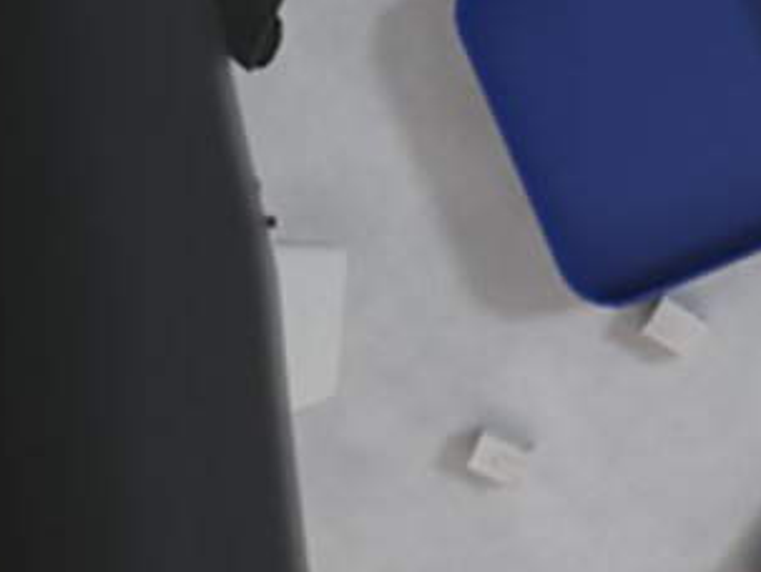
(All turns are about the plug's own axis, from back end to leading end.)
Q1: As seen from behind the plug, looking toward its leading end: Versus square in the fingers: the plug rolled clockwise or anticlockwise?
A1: Clockwise

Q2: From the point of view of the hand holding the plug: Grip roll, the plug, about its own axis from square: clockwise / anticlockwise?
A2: Clockwise

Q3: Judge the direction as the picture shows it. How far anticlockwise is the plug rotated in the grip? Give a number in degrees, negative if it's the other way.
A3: -5
